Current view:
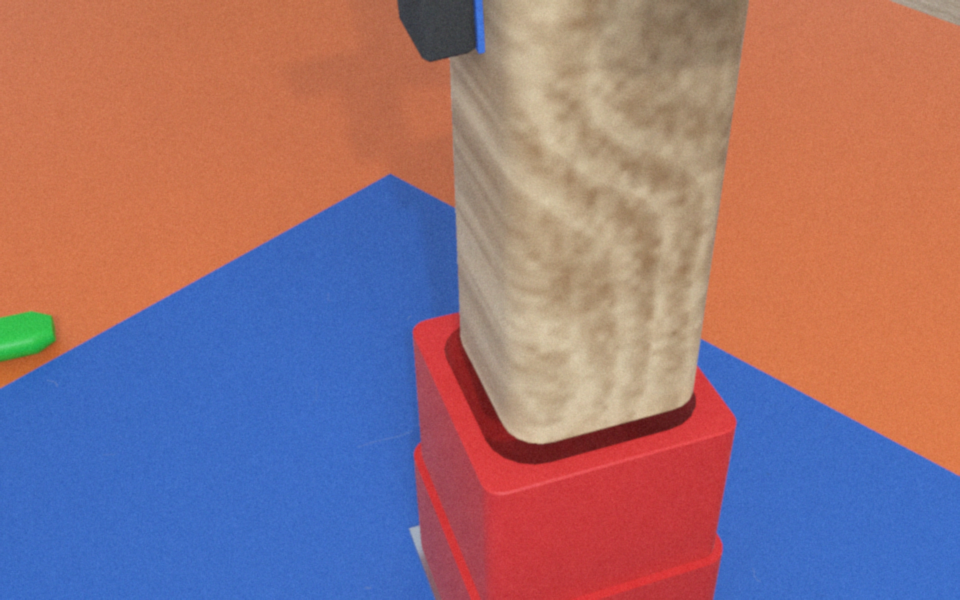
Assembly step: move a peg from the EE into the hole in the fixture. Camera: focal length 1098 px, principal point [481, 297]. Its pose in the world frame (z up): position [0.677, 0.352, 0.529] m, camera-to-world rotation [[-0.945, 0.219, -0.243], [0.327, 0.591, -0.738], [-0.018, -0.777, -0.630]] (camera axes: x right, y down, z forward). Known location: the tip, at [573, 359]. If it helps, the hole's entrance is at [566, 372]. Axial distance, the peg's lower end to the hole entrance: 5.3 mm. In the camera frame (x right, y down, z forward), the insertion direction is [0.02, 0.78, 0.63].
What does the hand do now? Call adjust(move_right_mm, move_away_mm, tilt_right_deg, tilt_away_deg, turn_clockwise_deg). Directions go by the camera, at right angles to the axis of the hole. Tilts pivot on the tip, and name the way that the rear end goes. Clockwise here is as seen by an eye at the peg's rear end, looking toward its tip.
adjust(-1.4, 1.8, 0, 0, 0)
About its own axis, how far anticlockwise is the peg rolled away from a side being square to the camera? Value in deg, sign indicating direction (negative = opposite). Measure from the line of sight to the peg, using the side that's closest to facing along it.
25
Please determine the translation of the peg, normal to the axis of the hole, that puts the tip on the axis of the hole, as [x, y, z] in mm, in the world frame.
[0.5, -2.2, 0.0]
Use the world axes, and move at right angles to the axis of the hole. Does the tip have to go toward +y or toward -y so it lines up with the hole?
-y
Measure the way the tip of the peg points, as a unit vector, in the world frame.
[0.00, 0.00, -1.00]
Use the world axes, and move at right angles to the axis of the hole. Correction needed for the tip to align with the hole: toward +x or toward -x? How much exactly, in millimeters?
0 mm
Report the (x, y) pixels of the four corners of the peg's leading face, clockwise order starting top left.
[451, 322], [621, 282], [706, 400], [516, 451]
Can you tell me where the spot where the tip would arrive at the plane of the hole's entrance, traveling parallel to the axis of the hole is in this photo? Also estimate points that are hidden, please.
[572, 378]
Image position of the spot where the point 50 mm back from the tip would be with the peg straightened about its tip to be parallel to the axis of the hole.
[583, 157]
